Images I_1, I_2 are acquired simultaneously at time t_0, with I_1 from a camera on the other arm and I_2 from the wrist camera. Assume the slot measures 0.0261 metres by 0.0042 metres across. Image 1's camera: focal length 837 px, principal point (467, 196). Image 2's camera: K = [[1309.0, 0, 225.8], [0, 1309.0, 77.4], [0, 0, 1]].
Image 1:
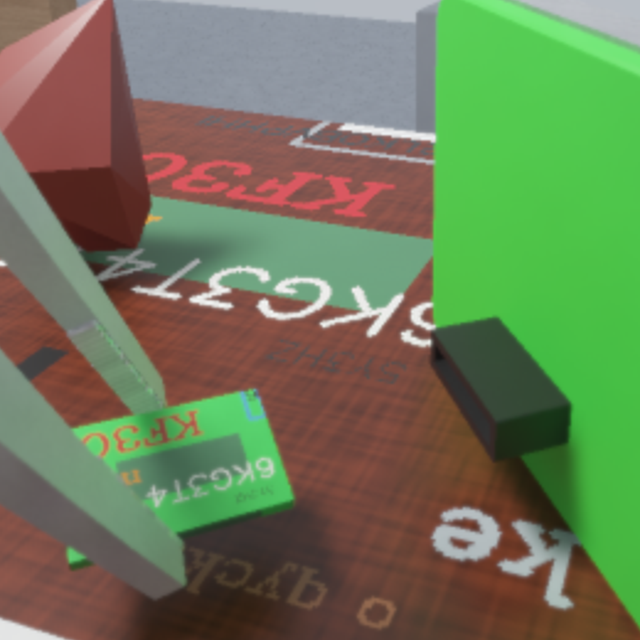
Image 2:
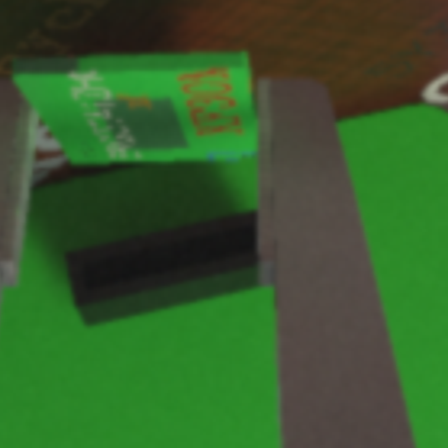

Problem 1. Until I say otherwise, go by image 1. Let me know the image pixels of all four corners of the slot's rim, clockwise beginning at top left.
(434, 342), (490, 424), (489, 445), (433, 361)
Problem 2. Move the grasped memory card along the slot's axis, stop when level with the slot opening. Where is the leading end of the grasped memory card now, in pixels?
(454, 403)
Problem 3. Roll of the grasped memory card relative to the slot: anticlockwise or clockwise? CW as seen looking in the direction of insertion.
Clockwise
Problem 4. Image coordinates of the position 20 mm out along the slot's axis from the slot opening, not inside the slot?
(349, 414)
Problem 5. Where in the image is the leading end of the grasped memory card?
(274, 444)
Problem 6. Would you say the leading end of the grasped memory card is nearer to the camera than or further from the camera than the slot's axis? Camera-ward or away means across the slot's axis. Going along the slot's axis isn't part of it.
Further
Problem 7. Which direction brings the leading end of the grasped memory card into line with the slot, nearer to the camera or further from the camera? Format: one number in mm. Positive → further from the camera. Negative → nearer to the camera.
-4
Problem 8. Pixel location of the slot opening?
(459, 390)
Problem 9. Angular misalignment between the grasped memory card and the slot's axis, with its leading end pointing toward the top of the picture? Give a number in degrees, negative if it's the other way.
+1
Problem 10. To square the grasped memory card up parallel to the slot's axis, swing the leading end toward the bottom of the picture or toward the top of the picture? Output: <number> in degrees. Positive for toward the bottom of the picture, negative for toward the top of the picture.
+1
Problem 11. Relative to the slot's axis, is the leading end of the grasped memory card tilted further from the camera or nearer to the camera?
Further
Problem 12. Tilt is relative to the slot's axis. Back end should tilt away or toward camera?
away
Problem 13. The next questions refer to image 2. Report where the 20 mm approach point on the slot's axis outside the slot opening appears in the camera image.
(162, 217)
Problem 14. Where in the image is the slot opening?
(170, 256)
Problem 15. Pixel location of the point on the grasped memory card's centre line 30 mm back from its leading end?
(131, 70)
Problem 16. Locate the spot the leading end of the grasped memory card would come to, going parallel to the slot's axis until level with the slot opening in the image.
(179, 225)
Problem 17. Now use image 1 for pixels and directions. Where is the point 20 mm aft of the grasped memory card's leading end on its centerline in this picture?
(147, 476)
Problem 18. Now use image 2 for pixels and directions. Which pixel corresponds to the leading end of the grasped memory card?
(167, 152)
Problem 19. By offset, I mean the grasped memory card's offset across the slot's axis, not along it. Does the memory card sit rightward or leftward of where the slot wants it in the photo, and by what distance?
Rightward, 2 mm
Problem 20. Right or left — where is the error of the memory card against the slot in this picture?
Right
